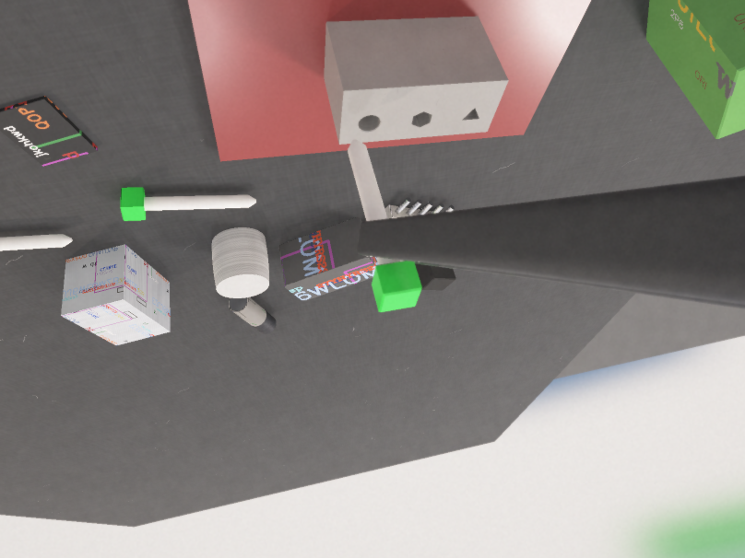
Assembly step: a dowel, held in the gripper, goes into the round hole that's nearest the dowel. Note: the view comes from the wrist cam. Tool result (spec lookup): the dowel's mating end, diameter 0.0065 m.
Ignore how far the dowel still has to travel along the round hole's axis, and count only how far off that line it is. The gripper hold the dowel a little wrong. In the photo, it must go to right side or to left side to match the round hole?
Right side

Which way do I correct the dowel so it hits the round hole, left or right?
right

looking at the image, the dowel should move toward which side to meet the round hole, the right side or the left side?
the right side

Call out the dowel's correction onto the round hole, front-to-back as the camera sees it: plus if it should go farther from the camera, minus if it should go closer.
+1.9 mm
